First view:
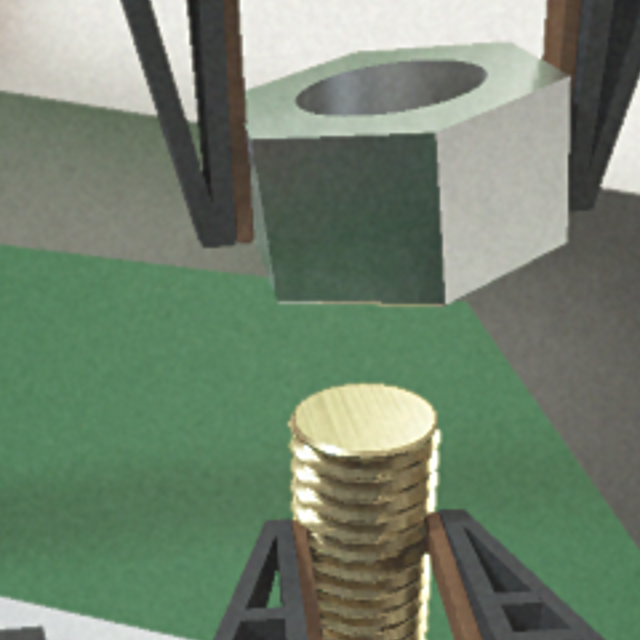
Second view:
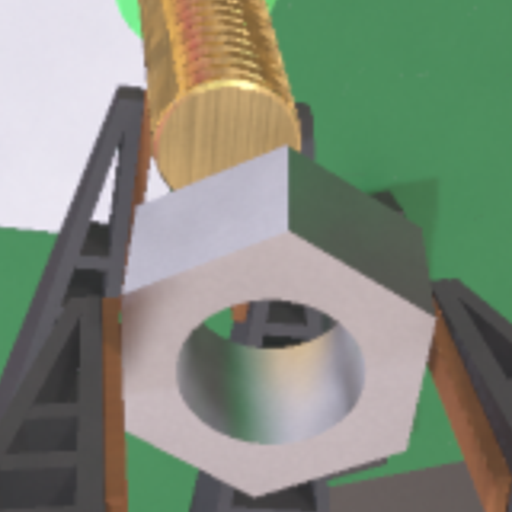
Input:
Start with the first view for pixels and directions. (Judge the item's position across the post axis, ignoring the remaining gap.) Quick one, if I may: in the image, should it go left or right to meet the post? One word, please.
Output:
left
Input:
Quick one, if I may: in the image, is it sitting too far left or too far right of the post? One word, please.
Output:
right
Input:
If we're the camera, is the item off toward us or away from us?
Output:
toward us
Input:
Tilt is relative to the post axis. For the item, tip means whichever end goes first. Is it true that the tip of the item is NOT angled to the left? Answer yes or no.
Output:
yes
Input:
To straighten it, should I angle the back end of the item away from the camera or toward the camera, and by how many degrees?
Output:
Away from the camera, 2 degrees
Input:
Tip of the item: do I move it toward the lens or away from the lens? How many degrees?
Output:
Toward the lens, 2°
